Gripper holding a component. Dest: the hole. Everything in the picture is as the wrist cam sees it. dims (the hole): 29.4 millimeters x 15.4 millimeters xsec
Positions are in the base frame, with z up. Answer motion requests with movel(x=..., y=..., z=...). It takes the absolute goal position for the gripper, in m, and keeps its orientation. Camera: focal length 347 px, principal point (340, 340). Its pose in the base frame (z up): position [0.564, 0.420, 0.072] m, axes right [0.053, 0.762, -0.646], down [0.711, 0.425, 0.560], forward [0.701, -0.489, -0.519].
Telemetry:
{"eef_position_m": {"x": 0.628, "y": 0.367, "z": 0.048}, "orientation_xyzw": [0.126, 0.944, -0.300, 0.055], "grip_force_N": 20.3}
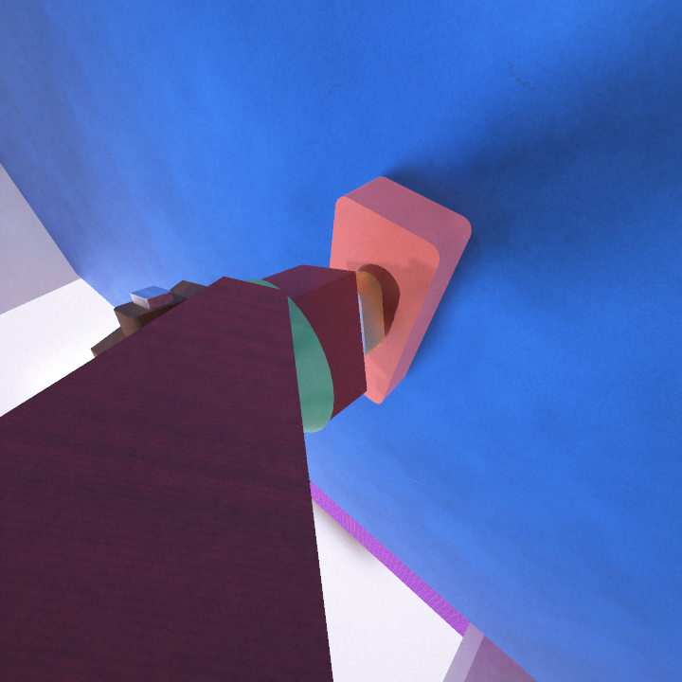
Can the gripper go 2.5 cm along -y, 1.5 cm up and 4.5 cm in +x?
movel(x=0.673, y=0.342, z=0.063)

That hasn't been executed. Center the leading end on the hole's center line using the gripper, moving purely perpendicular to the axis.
movel(x=0.628, y=0.367, z=0.048)
